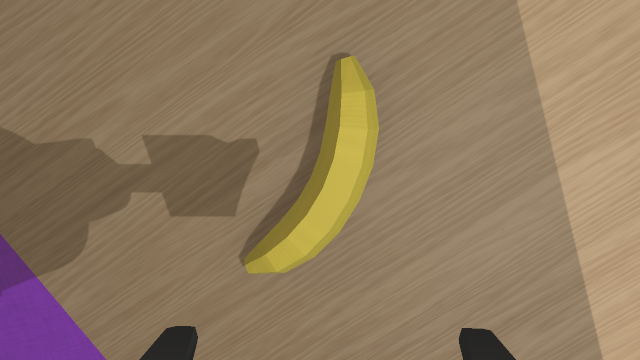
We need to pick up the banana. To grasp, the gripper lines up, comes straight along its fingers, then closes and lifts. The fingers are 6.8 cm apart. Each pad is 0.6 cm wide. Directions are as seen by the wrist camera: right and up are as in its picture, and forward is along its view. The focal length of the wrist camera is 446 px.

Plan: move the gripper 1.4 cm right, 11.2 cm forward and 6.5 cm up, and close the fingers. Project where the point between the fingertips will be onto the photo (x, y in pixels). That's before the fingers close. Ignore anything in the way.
[351, 130]

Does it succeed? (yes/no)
yes

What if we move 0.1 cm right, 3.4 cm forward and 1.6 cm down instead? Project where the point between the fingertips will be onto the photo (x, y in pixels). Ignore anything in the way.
[328, 347]

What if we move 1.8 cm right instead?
[396, 332]

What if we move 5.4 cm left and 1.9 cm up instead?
[116, 259]

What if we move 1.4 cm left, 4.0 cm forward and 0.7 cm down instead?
[286, 313]

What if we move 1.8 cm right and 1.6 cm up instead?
[396, 271]

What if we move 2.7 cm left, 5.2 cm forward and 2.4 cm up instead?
[253, 221]
